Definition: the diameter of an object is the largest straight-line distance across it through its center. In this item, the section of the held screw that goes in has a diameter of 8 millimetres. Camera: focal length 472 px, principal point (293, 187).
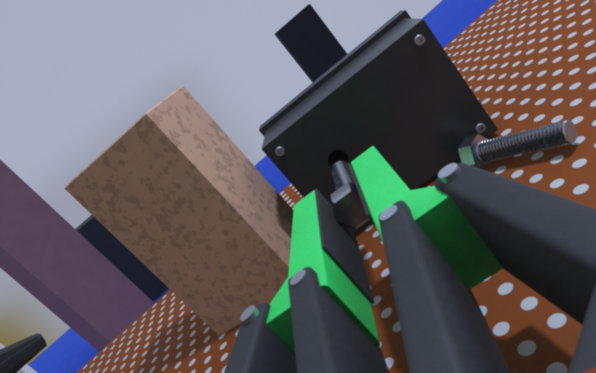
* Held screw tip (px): (341, 170)
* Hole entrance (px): (338, 159)
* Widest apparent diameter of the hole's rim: 21 px
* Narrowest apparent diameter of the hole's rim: 20 px
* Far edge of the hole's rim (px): (340, 168)
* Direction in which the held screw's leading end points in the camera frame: [0.00, -0.35, 0.94]
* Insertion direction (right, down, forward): [0.00, -0.35, 0.94]
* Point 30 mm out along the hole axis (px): (345, 183)
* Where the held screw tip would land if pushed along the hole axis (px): (338, 159)
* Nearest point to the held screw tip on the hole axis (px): (341, 169)
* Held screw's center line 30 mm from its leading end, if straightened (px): (349, 198)
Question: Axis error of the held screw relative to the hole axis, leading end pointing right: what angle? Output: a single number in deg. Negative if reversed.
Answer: 0
